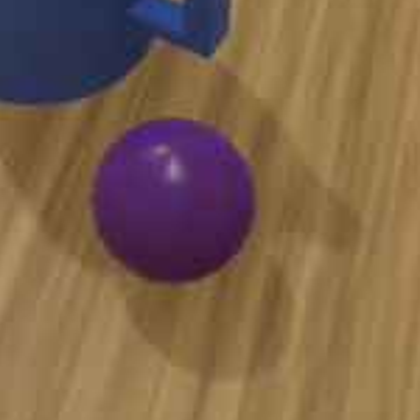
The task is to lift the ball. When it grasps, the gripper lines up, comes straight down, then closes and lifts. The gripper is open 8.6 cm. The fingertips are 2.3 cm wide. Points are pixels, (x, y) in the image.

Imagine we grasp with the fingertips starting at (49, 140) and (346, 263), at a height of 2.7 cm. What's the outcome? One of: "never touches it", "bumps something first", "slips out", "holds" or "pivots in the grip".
holds
